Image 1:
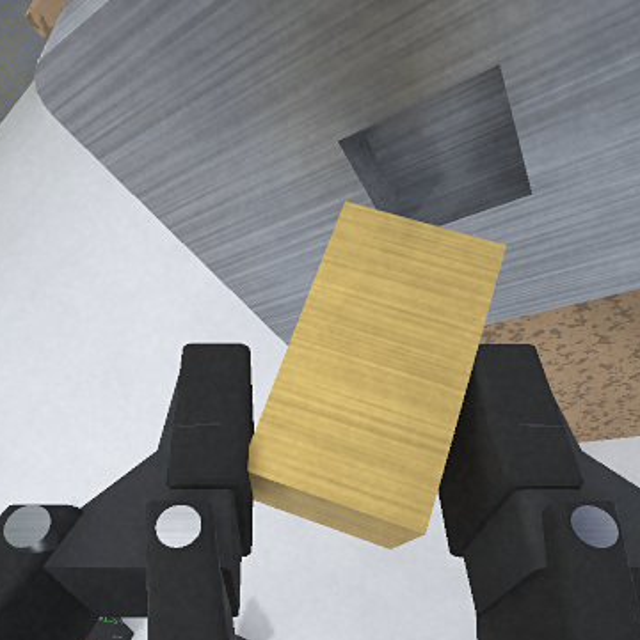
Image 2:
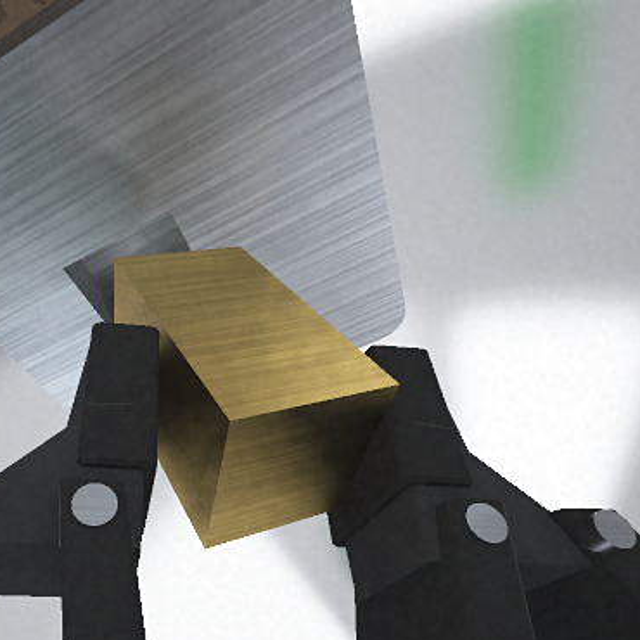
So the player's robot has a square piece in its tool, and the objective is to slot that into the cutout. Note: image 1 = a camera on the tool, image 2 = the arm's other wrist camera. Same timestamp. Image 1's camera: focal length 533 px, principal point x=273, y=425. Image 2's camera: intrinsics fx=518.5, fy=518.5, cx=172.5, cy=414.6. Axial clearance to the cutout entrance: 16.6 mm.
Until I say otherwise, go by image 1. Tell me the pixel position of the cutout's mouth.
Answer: x=437, y=168

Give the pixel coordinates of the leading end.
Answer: x=407, y=270

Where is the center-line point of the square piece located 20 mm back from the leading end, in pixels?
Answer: x=370, y=379

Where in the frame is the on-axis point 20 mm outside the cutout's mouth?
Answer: x=440, y=264

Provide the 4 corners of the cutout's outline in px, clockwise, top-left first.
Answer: x=337, y=141, x=499, y=64, x=532, y=194, x=394, y=241

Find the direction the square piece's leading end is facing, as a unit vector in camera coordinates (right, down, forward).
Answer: [0.34, -0.90, 0.27]

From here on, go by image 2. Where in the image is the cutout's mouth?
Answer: x=144, y=285

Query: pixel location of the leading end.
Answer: x=174, y=312

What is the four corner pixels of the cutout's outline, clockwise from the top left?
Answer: x=62, y=268, x=169, y=210, x=218, y=301, x=123, y=346

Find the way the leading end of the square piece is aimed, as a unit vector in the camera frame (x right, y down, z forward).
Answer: [-0.37, -0.62, 0.69]

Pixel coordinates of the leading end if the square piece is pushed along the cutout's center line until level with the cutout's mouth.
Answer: x=164, y=262

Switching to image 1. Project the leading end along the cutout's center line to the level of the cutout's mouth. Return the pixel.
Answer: x=407, y=195

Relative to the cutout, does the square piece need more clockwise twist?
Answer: No.

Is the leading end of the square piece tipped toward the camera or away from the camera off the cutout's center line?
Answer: Toward

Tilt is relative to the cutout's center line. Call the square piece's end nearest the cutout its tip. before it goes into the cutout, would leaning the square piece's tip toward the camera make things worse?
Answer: yes

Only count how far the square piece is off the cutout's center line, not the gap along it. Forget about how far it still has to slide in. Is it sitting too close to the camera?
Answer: No

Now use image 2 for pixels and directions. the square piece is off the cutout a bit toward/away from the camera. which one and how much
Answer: toward, 5 mm

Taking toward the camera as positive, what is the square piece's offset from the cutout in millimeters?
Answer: 5 mm

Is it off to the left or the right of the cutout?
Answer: right
